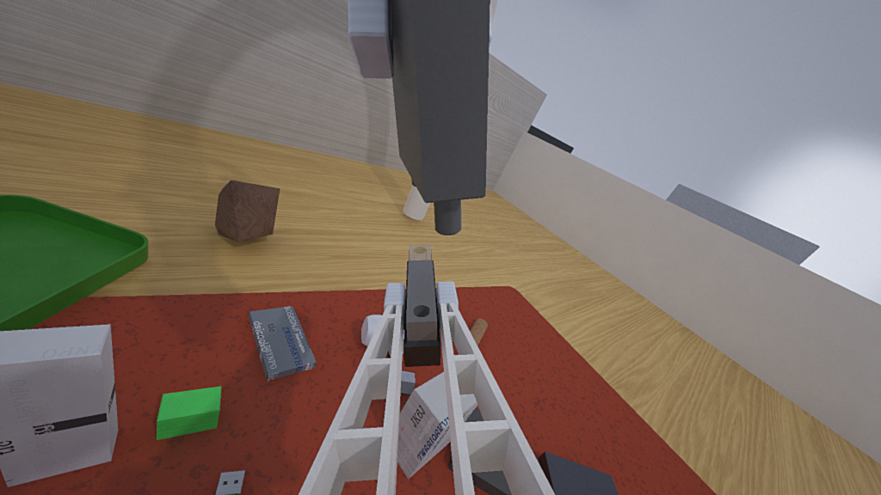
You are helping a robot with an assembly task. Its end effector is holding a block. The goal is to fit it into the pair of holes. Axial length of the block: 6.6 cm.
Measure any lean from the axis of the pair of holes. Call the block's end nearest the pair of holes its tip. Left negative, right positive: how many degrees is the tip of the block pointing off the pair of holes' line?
3°

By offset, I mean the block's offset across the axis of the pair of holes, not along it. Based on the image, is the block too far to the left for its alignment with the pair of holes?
No

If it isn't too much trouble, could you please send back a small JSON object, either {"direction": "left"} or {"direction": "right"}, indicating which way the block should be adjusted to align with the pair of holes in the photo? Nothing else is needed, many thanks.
{"direction": "left"}

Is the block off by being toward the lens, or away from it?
Toward the lens, 28 mm.

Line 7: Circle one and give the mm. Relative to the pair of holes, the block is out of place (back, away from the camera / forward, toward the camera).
Forward, toward the camera, 28 mm

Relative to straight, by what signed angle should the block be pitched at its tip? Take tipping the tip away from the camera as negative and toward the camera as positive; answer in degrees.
-7°
